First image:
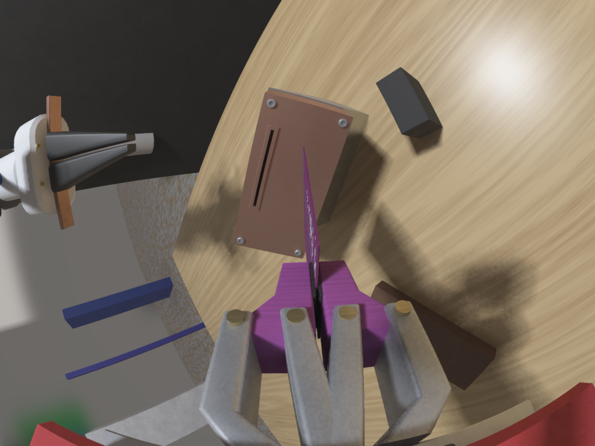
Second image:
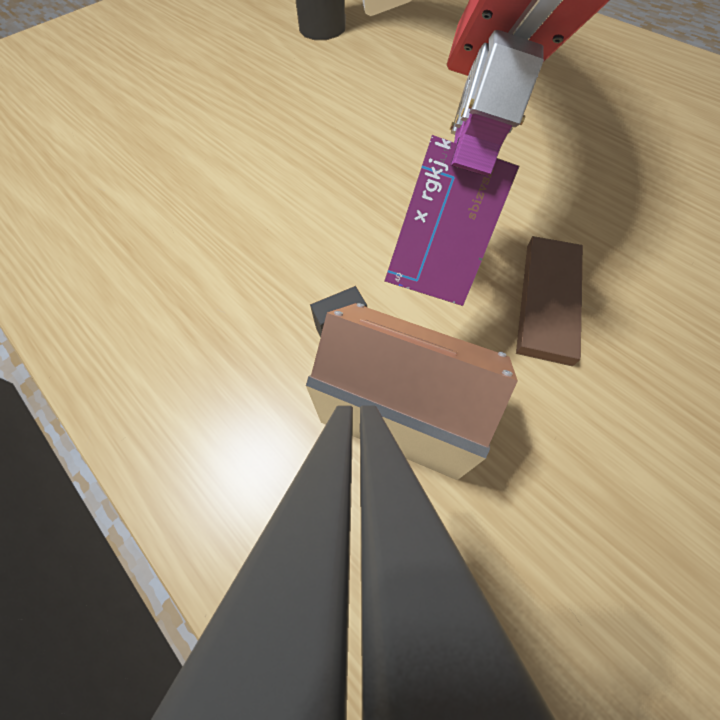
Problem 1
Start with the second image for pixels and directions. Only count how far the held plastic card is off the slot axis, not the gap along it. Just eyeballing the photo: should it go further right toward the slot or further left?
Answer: It should go further left.
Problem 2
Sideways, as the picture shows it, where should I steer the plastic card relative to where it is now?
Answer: Further left
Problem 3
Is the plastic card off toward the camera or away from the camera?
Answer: away from the camera
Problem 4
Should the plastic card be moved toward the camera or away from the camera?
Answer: toward the camera
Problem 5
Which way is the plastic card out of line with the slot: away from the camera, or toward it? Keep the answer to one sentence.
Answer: It is out of line away from the camera.
